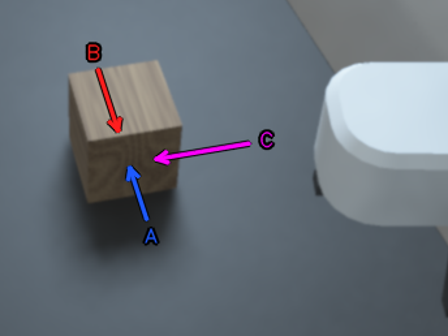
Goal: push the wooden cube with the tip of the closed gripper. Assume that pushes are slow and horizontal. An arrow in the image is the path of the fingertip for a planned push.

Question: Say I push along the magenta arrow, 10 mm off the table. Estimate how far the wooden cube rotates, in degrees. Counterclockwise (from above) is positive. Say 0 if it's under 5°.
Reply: -15

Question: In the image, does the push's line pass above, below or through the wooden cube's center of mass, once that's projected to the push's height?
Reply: Below it

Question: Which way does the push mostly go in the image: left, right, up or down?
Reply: left

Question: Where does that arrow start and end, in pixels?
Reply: From (248, 143) to (156, 159)
